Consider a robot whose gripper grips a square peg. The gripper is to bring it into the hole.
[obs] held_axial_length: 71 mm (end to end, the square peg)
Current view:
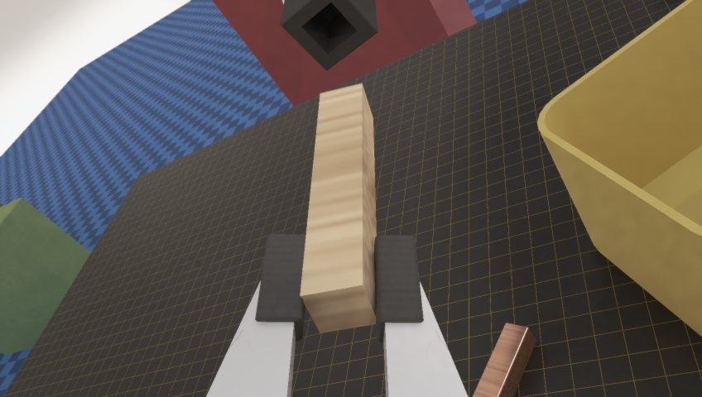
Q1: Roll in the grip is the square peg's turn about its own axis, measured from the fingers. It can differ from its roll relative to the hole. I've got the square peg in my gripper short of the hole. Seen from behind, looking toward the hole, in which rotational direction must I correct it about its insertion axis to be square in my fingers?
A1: Clockwise
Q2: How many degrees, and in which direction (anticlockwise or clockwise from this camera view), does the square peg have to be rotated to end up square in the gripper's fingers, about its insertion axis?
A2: 17°, clockwise
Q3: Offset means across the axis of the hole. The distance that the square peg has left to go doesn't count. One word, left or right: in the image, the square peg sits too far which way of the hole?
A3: right
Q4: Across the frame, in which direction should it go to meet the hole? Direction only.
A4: left
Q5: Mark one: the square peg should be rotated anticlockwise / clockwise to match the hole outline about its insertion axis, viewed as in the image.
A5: anticlockwise
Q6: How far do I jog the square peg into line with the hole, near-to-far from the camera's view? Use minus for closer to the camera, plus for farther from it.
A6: -8 mm
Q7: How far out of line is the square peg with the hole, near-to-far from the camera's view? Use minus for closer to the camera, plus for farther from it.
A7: +8 mm
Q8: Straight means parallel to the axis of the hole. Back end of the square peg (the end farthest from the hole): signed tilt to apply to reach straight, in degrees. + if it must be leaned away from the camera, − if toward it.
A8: 2°
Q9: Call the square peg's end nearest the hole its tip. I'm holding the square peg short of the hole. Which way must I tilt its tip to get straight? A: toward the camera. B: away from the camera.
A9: A
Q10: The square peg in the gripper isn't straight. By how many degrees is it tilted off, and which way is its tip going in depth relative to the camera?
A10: 2°, tip away from the camera
